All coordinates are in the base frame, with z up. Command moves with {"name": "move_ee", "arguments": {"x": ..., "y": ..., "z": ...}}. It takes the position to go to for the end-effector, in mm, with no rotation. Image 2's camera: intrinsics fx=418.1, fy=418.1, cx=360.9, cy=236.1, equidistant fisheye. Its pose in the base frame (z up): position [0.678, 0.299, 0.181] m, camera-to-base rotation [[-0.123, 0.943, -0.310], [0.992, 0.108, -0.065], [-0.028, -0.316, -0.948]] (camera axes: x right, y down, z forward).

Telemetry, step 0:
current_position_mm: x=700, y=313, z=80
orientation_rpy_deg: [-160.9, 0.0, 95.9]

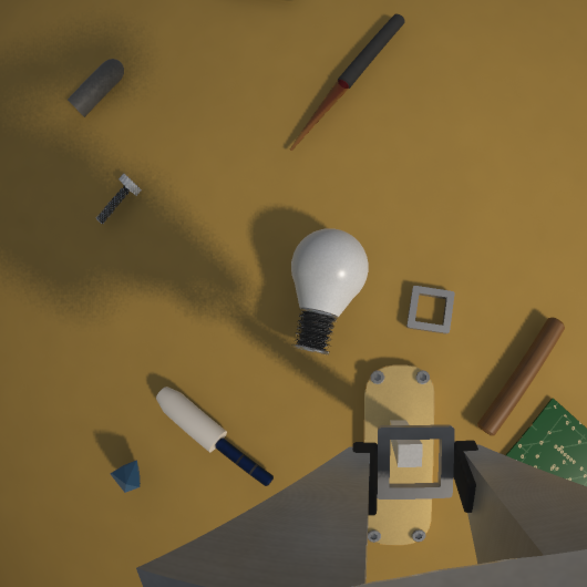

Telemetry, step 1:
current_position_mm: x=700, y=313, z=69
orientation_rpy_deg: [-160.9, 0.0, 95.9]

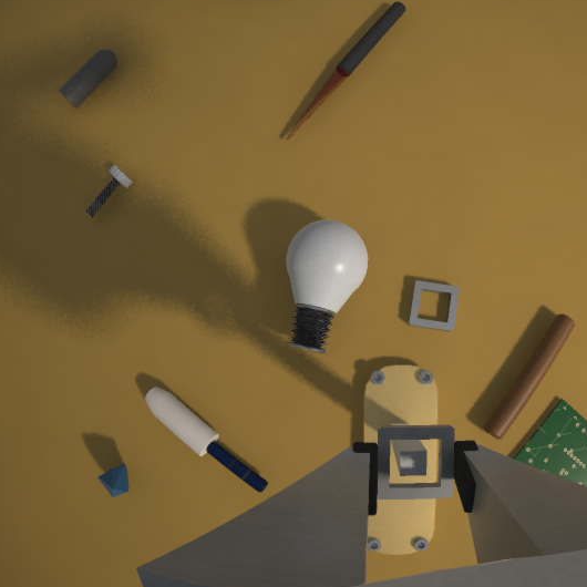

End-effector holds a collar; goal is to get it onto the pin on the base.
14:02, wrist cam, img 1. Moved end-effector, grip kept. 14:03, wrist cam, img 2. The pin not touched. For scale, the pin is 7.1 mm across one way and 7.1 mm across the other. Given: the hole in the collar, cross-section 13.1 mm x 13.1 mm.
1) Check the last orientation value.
[-160.9, 0.0, 95.9]
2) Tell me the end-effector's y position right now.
313
